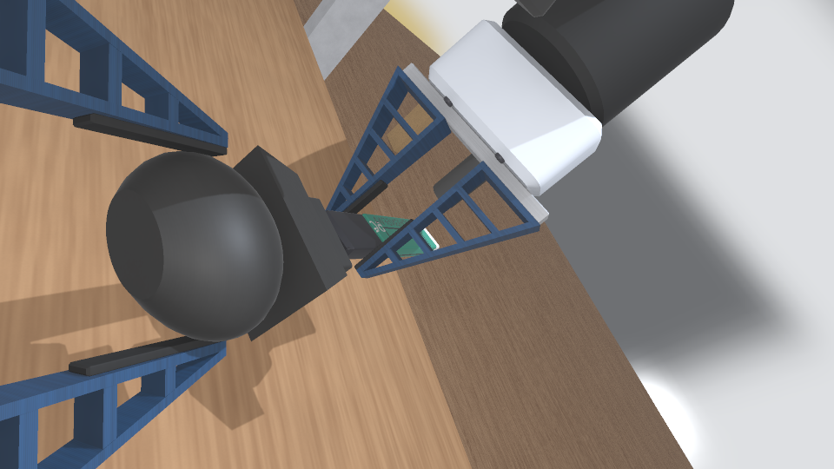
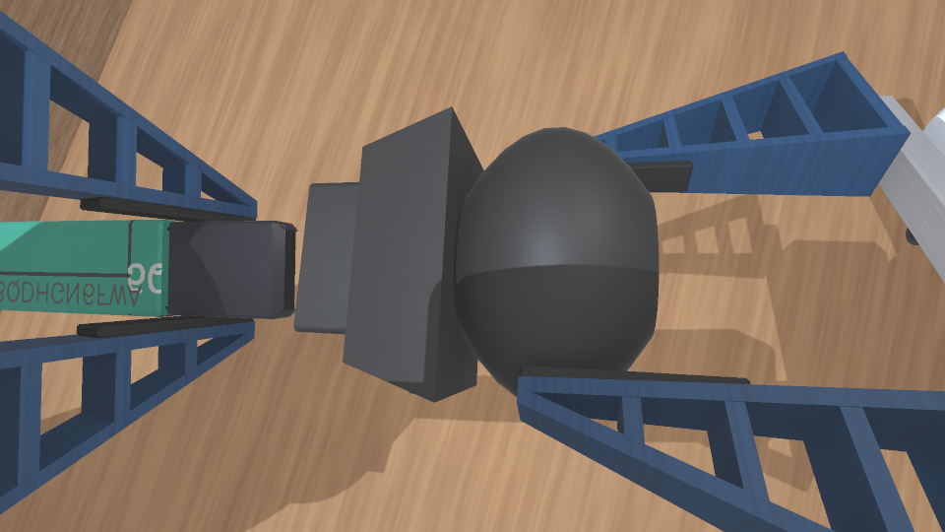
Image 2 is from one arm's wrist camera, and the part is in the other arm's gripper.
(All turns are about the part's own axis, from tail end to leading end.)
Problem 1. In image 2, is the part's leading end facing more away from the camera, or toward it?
Away
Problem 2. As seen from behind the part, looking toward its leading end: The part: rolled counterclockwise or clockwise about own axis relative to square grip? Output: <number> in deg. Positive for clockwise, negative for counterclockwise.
-31
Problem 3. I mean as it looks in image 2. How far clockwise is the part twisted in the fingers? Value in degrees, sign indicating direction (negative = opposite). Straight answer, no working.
-31
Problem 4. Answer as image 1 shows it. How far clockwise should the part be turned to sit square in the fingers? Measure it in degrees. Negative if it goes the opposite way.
31
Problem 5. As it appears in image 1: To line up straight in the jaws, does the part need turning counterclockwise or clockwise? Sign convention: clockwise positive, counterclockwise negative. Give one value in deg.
31
